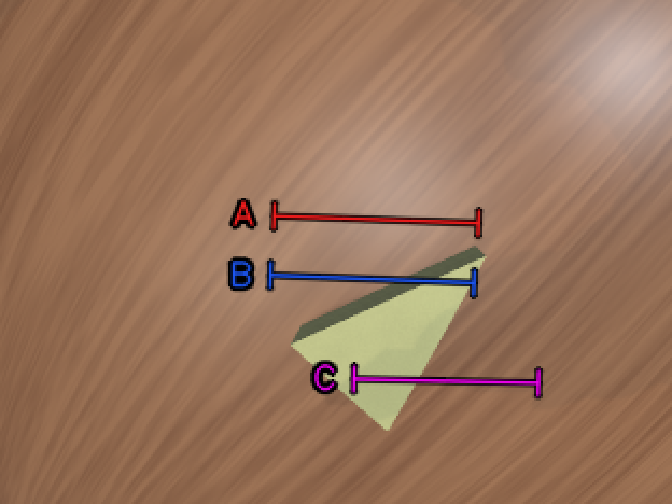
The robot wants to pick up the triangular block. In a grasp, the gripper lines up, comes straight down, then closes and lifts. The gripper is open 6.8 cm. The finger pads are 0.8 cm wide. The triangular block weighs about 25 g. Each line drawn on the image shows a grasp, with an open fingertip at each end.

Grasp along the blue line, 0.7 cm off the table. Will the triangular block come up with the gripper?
Yes.
